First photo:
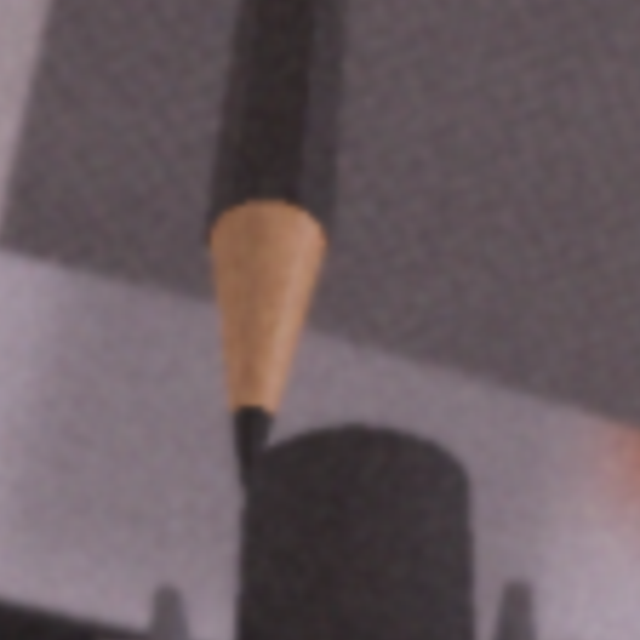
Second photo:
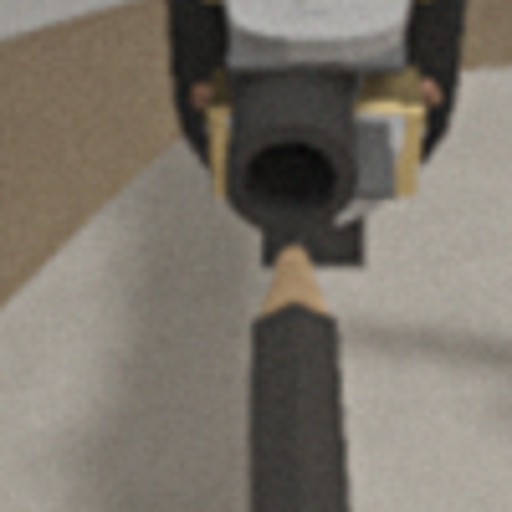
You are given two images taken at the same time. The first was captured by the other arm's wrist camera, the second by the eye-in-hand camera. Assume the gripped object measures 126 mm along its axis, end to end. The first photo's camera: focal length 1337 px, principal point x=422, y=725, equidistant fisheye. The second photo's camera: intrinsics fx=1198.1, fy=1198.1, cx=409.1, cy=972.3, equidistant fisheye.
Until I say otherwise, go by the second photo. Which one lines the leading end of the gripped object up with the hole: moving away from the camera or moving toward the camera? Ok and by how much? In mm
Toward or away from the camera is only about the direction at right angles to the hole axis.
toward, 7.8 mm
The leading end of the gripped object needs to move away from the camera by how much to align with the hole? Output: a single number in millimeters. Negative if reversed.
-7.8
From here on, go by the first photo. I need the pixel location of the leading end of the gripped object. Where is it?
x=246, y=486
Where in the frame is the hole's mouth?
x=357, y=493
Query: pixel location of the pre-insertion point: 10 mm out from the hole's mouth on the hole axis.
x=359, y=385
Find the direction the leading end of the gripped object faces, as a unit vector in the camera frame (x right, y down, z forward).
[0.00, 0.92, -0.40]
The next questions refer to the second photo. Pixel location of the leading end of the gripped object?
x=292, y=235
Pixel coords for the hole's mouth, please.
x=290, y=180
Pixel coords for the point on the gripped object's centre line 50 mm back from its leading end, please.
x=298, y=490
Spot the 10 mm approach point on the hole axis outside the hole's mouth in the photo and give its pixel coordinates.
x=288, y=217
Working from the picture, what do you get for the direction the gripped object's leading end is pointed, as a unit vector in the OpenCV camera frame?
[-0.08, -0.90, 0.43]
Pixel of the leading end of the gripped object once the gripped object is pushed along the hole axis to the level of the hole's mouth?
x=292, y=233
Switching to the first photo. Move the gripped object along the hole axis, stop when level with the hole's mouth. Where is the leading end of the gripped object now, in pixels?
x=246, y=490
